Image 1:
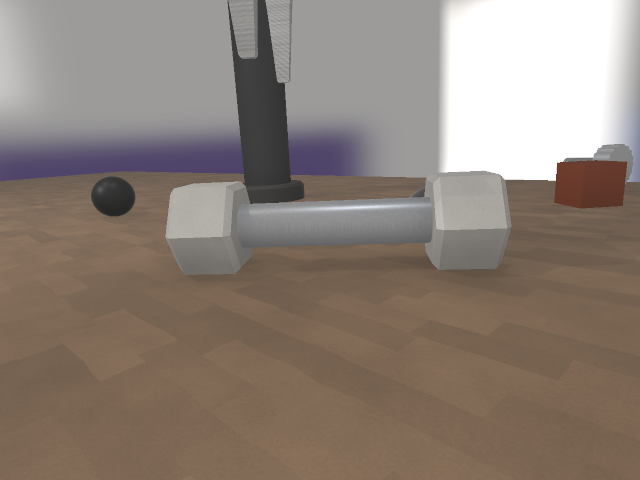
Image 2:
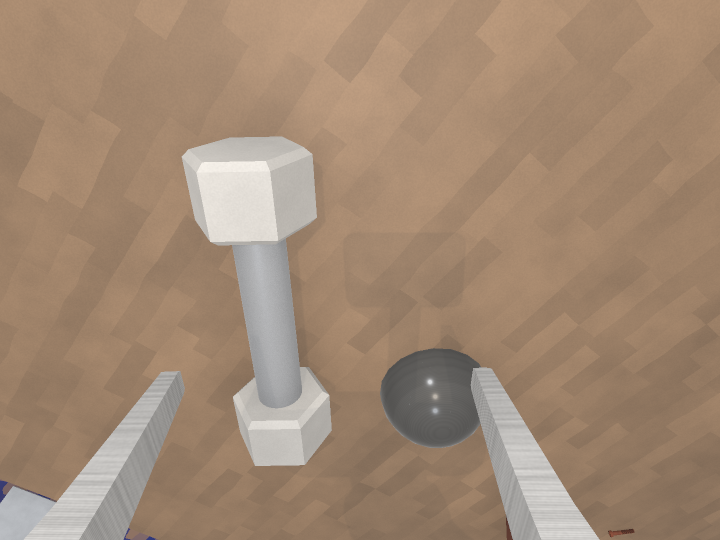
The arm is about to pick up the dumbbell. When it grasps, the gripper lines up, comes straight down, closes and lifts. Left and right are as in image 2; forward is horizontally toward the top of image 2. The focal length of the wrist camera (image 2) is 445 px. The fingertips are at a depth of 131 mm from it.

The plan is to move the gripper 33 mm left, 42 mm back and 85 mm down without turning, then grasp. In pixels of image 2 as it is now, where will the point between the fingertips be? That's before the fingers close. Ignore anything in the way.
(274, 324)

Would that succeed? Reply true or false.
true
